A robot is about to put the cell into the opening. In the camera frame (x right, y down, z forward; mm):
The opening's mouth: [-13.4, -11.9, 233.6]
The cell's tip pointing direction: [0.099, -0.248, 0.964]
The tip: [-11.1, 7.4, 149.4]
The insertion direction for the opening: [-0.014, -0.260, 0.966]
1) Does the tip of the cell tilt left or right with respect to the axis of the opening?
right
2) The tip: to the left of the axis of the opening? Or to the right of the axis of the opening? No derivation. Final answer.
right
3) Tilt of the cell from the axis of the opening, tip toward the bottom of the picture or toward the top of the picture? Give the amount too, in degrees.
down, 1°
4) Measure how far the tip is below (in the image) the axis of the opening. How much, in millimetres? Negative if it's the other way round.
-3.3
